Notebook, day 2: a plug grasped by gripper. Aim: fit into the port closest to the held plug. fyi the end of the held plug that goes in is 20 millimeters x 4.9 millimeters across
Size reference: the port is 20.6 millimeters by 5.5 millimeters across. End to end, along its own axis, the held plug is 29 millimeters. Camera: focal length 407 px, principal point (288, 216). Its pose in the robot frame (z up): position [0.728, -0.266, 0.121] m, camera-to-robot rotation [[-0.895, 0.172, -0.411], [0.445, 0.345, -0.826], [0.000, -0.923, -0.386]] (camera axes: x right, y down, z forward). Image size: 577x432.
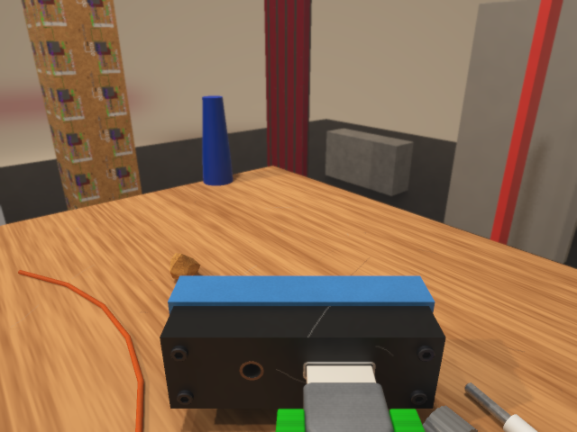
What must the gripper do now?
It's lined up and straight, so guide it straight in.

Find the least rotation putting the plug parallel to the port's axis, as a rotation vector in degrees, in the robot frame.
[0, 0, 0]

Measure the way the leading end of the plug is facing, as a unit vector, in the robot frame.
[-0.45, -0.90, 0.00]

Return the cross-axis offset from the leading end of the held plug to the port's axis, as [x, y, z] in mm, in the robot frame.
[-0.1, 0.0, 0.0]

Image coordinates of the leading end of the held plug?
(338, 371)

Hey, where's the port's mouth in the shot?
(339, 370)

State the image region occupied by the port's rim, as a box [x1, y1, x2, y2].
[305, 363, 373, 377]

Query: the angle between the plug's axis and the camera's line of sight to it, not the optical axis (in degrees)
44

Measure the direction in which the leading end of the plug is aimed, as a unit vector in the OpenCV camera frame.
[0.00, -0.38, 0.92]

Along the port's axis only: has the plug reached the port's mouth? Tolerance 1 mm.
yes

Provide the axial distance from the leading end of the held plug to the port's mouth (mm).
0

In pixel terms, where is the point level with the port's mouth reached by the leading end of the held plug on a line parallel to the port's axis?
(338, 370)
